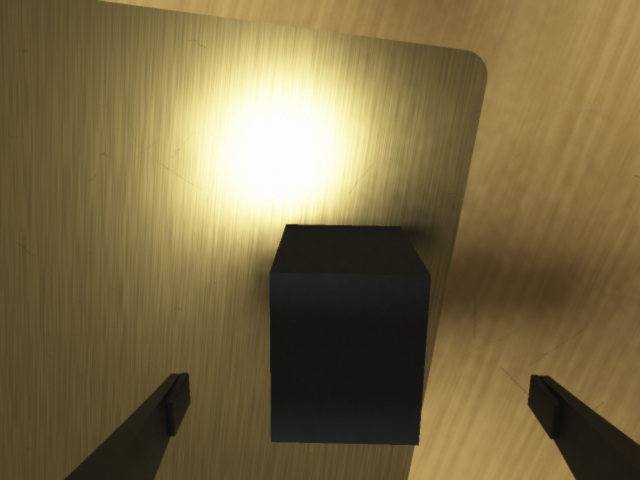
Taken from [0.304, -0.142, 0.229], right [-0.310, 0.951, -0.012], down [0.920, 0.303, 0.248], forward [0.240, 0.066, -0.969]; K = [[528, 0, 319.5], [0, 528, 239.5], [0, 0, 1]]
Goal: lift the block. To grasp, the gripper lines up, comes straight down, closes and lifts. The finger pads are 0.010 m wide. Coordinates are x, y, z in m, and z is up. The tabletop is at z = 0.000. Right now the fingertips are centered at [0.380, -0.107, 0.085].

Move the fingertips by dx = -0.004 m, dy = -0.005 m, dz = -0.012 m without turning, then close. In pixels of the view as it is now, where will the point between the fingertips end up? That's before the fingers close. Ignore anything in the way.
[346, 355]

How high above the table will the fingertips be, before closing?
0.073 m

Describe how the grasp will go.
The fingers miss it, and close on air.

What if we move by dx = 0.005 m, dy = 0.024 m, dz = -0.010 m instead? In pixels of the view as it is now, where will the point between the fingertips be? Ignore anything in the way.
[422, 404]

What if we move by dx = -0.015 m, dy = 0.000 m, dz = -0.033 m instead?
[366, 305]
